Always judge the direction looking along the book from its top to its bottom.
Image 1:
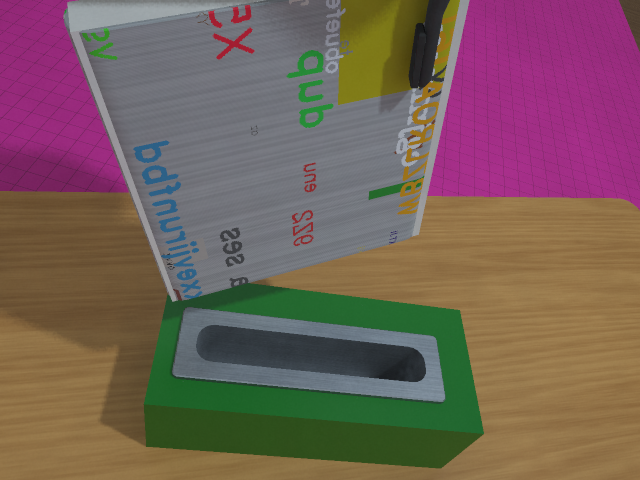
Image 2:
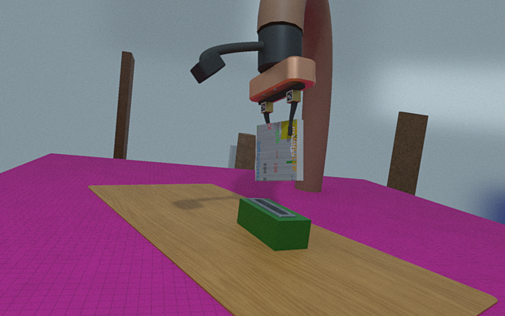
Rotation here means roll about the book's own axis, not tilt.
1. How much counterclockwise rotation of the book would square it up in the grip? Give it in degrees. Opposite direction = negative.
-19
